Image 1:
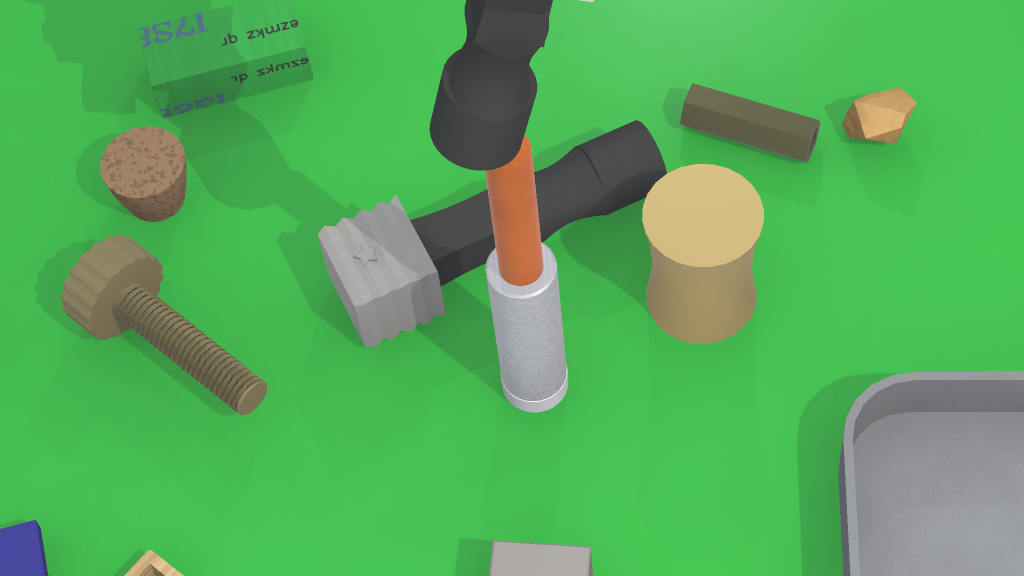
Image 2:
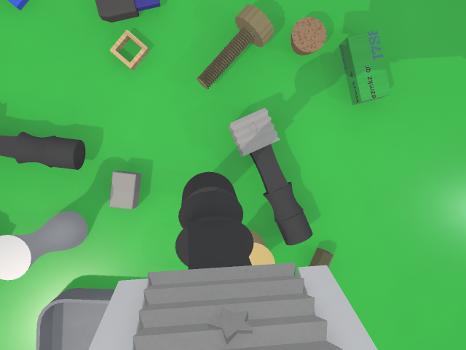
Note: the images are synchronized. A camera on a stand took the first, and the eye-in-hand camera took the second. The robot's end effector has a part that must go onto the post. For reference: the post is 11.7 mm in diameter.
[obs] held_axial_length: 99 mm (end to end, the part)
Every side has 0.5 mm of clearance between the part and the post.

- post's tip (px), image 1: (506, 149)
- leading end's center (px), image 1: (475, 133)
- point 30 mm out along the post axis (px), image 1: (497, 75)
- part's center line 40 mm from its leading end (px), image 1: (505, 22)
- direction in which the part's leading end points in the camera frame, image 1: [-0.18, 0.55, 0.81]
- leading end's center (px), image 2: (208, 197)
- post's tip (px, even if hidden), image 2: (209, 210)
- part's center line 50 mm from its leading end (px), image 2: (216, 259)
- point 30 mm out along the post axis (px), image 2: (207, 223)
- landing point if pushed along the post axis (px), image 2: (209, 195)
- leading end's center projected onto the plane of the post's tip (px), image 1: (478, 150)
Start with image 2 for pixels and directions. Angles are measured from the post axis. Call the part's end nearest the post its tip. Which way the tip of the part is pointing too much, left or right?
It points too much to the left.
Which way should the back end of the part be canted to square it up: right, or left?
It should be canted left.
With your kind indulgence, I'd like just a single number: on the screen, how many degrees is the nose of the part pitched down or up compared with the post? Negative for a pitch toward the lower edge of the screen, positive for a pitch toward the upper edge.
+14.0°
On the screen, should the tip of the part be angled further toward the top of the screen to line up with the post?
No
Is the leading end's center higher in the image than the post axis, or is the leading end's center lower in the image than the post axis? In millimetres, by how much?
higher, 7 mm
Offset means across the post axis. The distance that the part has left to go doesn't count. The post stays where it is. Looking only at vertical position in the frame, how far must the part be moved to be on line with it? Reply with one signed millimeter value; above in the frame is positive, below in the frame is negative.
-7 mm
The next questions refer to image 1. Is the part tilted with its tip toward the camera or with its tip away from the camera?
It's tilted 2.5° with its tip toward the camera.
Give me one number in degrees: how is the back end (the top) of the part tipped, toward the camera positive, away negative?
-2.5°
